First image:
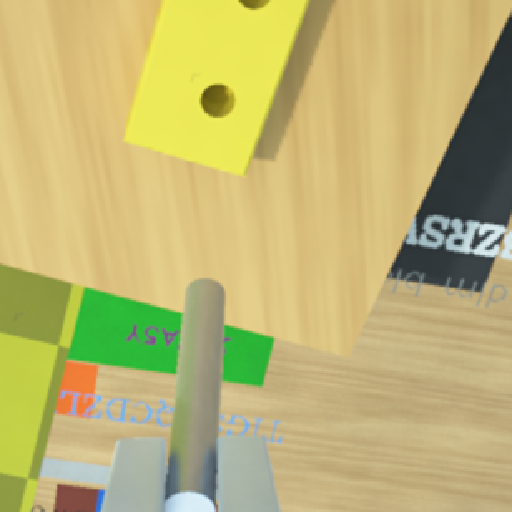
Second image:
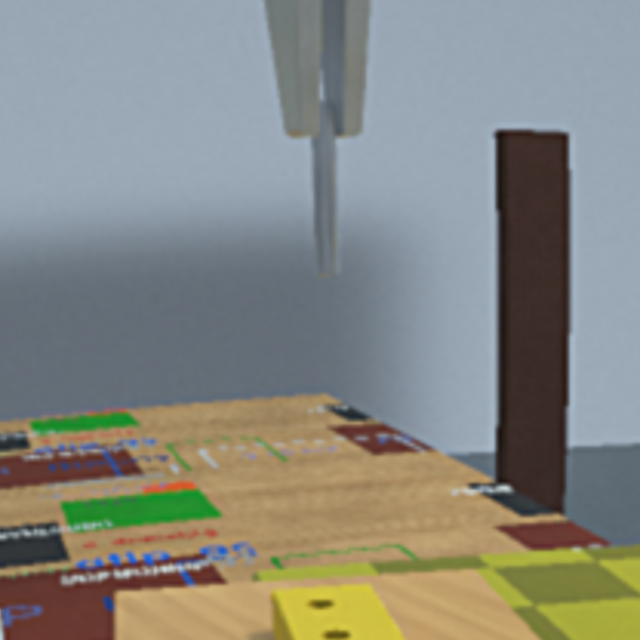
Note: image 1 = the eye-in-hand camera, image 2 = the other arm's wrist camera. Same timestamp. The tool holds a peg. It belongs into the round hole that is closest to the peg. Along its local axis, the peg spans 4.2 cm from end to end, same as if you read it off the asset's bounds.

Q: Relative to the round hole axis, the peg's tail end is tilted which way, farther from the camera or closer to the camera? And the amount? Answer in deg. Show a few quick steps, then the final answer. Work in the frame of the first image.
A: If it were straight, the peg would be seen about 29° from end-on
It's seen about 35° from end-on
Its tail end leans 35 - 29 = 6° farther from the camera, so its tip points closer to the camera
Answer: 6 degrees farther

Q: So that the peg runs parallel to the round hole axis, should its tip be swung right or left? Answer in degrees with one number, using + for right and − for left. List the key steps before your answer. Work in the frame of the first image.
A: Tip at [205, 295]
30 mm back along its center line: [194, 437]
If it were straight, that would be at [207, 419]
The difference has a component of 14.2 px left
At about 8.37 px/mm, that's 14.2 / 8.37 = 1.7 mm
Its tail end leans asin(1.7 / 30) = 3° that way, so its tip points right
Answer: -3

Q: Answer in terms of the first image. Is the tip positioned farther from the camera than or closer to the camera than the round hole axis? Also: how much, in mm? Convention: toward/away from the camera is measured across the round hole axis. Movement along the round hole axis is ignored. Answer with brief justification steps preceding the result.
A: The first image: tip at [205, 295], round hole at [218, 100]
The second image: tip at [328, 274], round hole at [320, 603]
Let g be the gap along the axis, d the offset away from the first image's camera, and s the offset to the right in the first image
s ≈ -3.4 mm
In the first image it looks 26.4 mm out along the axis: 0.33 g + 0.94 d + 0.02 s = 26.4
In the second image it looks 78.6 mm out along the axis: 0.94 g + 0.29 d - 0.16 s = 78.6
Solving: g = 83.4 mm, d = -1.1 mm
Answer: 1.1 mm closer

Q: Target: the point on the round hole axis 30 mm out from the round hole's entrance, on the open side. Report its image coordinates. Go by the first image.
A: [221, 157]

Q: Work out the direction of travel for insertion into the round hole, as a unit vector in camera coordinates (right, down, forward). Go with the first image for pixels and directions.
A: [0.00, -0.57, 0.82]

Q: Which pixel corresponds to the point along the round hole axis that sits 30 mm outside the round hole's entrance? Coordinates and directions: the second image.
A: [318, 489]

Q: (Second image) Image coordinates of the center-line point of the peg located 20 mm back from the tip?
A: [325, 191]

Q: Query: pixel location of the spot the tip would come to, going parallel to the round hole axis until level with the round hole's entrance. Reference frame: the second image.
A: [334, 603]

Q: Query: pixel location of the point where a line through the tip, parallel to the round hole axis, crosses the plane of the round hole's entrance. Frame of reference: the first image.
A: [201, 95]

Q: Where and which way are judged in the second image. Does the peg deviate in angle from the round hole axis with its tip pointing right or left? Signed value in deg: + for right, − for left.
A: 0
